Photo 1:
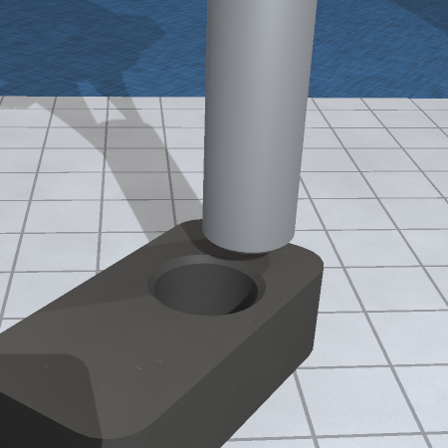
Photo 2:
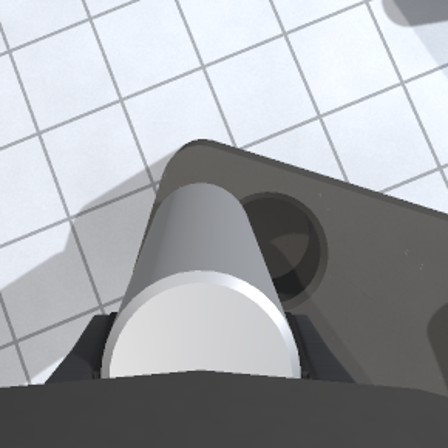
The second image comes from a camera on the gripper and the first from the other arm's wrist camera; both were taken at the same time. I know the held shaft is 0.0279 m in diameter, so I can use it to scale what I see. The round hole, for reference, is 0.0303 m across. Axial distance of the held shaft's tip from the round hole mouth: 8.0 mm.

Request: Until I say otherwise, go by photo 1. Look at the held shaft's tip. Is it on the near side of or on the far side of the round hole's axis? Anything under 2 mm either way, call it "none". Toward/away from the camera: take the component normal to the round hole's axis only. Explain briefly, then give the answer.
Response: Photo 1: tip at x=248, y=232, round hole at x=206, y=283
Photo 2: tip at x=200, y=232, round hole at x=269, y=251
Let g be the gap along the axis, d the offset away from photo 1's camera, and s the offset to the right in photo 1
s ≈ 11.5 mm
In photo 1 it looks 15.8 mm out along the axis: 0.86 g + 0.51 d - 0.02 s = 15.8
In photo 2 it looks -17.2 mm across the axis (right is positive): -1.0 d + 0.05 s = -17.2
Solving: g = 8.1 mm, d = 17.8 mm
Answer: Far side

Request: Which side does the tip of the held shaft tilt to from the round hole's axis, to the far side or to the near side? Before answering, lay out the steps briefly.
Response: If it were straight, the held shaft would be seen about 63° from end-on
It's seen about 61° from end-on
Its back end leans 63 - 61 = 2° to the near side, so its tip points to the far side
Answer: Far side

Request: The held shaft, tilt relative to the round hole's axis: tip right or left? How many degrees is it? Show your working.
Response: Tip at x=248, y=232
50 mm back along its center line: x=257, y=69
If it were straight, that would be at x=259, y=67
The difference has a component of 2.0 px left
At about 3.73 px/mm, that's 2.0 / 3.73 = 0.5 mm
Its back end leans asin(0.5 / 50) = 1° that way, so its tip points right
Answer: 1 deg right

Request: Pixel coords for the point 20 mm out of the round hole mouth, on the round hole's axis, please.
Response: x=209, y=221

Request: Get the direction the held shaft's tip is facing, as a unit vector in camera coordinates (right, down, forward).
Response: [-0.02, 0.84, 0.55]

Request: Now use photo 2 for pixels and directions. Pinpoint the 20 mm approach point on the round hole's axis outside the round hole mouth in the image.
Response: x=275, y=269

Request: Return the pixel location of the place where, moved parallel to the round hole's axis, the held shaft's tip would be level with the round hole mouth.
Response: x=201, y=227

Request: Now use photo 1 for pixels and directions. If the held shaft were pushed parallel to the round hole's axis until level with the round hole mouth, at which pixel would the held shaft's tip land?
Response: x=246, y=255

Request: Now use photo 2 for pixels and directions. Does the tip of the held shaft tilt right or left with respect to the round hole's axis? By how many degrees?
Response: 2 deg left

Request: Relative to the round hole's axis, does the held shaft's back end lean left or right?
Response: Right
